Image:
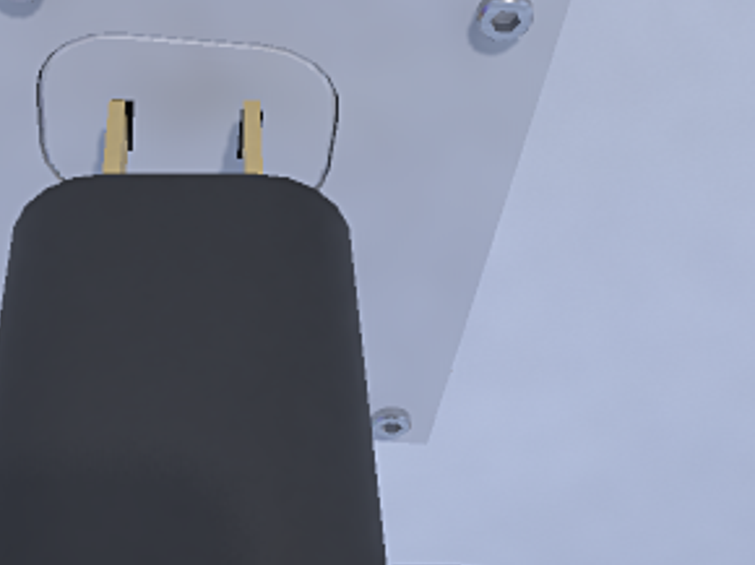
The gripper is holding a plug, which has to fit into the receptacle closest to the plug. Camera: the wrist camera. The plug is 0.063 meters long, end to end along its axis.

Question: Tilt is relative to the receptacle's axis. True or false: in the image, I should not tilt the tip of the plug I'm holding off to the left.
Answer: True
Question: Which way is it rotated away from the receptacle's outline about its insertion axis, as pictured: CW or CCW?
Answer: CCW
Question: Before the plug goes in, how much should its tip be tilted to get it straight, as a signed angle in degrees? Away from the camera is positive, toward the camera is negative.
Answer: -7°
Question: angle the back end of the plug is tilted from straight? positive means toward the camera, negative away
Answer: +7°
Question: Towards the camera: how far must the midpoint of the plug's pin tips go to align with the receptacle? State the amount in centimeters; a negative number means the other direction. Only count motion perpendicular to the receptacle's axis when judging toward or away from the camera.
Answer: -0.4
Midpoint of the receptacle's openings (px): (186, 130)
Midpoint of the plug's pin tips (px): (184, 125)
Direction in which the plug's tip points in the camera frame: [0.00, -0.70, 0.71]
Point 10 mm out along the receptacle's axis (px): (178, 204)
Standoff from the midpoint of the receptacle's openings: 0.3 cm
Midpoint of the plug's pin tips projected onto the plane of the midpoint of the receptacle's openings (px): (187, 102)
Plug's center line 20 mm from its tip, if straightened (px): (167, 286)
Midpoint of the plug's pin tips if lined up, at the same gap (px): (183, 152)
